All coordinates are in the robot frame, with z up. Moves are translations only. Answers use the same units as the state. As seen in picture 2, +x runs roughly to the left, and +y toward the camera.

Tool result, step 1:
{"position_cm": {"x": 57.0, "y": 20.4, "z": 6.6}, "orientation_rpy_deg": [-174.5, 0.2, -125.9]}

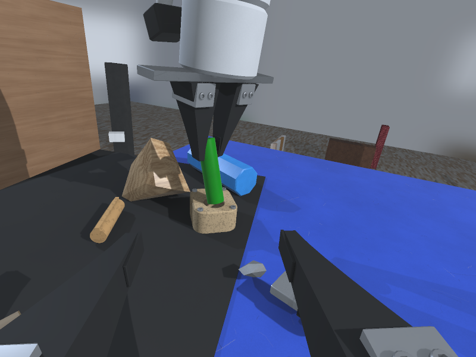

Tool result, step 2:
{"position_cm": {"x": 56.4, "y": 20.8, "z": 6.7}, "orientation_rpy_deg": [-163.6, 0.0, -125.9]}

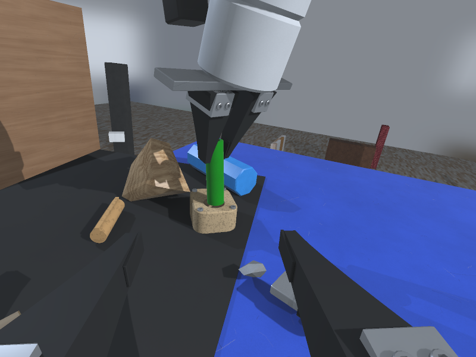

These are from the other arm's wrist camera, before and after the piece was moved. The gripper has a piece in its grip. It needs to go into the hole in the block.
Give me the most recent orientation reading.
[-163.6, 0.0, -125.9]

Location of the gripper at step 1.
{"x": 57.0, "y": 20.4, "z": 6.6}

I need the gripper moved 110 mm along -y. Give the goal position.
{"x": 56.4, "y": 9.8, "z": 6.7}
